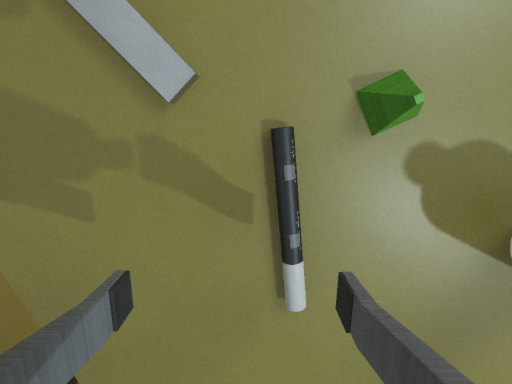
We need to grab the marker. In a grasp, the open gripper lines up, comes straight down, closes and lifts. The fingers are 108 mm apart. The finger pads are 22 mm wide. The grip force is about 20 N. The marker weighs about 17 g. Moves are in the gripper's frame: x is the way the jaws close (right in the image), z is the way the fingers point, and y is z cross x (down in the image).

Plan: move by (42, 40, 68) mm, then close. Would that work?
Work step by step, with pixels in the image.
Open fingertips: (225, 285) and (361, 286)
Their height above the table: 7 mm
Way in: clear.
The fingers overlap it by 10 mm from their tips.
Width at the pads: 18 mm
Once gripped, the pads press on it head-on.
Weight: about 17 g
Center of mass: (289, 223), 53 mm horizontally from the middle of where it's gripped
The pads can hold that.
Answer: Yes.
